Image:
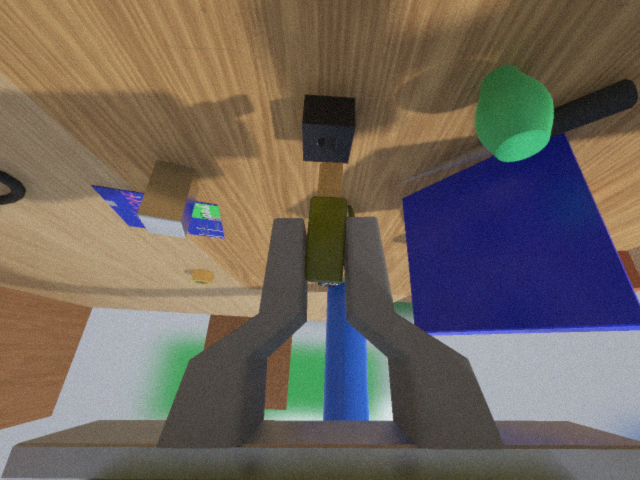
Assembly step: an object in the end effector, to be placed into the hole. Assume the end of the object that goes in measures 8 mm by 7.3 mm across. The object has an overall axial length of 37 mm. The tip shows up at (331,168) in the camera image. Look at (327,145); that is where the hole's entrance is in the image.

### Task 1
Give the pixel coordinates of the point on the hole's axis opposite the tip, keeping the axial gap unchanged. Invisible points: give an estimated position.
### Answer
(325,193)
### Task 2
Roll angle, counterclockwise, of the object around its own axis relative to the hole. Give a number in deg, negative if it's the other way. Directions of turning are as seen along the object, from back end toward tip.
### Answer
+4
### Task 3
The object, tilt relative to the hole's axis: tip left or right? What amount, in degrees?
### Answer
right, 2 degrees
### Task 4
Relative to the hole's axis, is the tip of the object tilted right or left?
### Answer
right
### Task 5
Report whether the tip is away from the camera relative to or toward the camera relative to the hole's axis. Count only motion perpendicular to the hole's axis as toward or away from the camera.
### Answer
toward
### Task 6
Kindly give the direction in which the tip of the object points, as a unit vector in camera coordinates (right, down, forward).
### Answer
[0.07, -0.97, 0.23]
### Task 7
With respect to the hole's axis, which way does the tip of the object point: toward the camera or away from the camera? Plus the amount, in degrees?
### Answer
toward, 10 degrees
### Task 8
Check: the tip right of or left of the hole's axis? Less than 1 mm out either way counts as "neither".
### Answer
right
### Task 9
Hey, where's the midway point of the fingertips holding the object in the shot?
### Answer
(325,232)
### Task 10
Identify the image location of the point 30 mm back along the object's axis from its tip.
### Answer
(325,259)
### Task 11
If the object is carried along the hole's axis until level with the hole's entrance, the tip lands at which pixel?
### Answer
(333,116)
